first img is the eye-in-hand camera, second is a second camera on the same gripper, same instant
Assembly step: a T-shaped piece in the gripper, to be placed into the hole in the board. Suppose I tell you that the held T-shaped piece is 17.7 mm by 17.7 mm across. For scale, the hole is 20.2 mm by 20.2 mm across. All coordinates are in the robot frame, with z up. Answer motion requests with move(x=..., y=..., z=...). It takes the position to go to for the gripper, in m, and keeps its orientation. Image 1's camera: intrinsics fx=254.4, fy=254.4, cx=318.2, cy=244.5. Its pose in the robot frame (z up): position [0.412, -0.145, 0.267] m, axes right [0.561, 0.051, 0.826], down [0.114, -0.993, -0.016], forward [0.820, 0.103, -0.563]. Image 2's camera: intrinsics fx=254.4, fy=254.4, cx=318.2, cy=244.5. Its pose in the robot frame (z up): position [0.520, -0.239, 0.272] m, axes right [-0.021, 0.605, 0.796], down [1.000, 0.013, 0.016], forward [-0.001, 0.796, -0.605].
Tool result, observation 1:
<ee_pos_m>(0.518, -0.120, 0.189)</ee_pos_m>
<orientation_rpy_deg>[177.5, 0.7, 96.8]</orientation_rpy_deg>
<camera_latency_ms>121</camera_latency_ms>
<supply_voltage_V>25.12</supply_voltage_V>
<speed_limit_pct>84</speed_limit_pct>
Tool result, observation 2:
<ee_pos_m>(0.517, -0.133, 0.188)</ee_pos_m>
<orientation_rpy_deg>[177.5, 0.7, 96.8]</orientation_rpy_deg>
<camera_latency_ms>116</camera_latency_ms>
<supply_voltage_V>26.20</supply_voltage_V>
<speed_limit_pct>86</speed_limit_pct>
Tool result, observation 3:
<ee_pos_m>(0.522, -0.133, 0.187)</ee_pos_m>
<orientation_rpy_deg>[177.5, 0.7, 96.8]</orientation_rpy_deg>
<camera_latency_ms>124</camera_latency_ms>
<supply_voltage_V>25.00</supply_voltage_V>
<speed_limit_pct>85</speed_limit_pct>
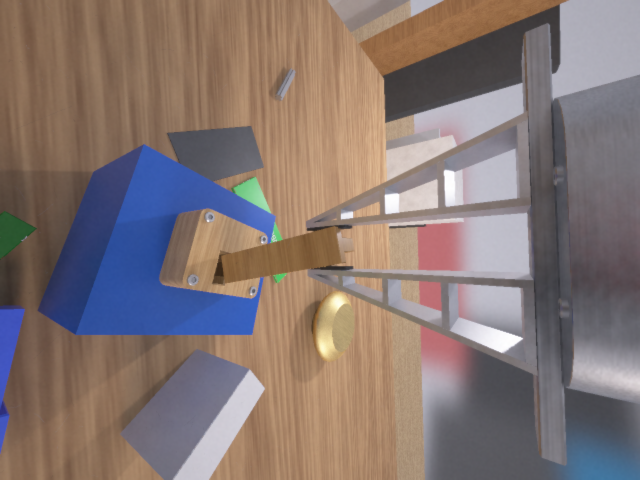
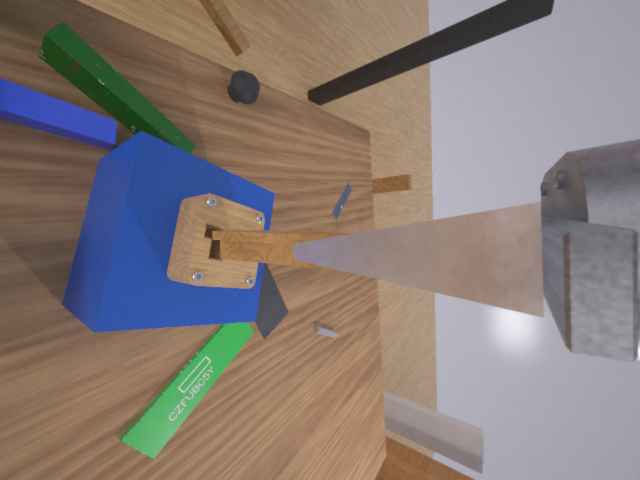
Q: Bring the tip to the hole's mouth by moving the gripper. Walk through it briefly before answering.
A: Now at (0.522, -0.133, 0.187)
Move by (0.000, -0.001, -0.003)
x: 0.522 + 0.000 = 0.522
y: -0.133 - 0.001 = -0.134
z: 0.187 - 0.003 = 0.184
Answer: move(x=0.522, y=-0.134, z=0.184)
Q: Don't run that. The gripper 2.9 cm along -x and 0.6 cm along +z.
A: move(x=0.493, y=-0.133, z=0.193)
